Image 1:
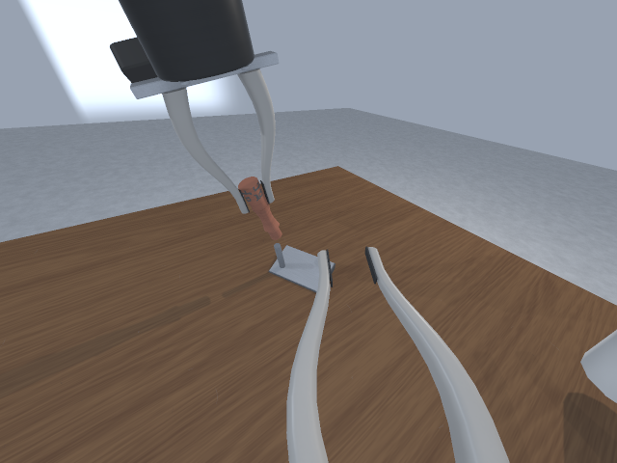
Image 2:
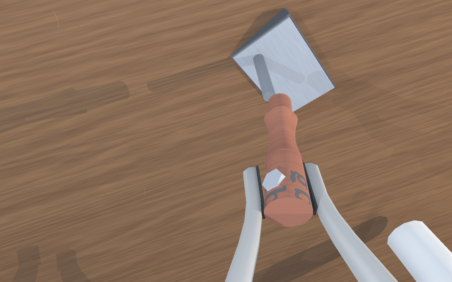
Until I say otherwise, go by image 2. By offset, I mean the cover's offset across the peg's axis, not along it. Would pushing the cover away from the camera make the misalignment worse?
No
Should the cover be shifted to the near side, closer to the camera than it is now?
No
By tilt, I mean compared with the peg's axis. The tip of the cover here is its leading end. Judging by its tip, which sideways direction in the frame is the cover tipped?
Right
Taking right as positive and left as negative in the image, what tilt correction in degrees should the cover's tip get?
-7°
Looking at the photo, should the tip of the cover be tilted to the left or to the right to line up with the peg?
To the left.
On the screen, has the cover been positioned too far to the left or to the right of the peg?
It has been positioned too far to the right.
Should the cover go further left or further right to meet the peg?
left
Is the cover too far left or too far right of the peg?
right
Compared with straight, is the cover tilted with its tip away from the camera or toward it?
It's tilted with its tip away from the camera.
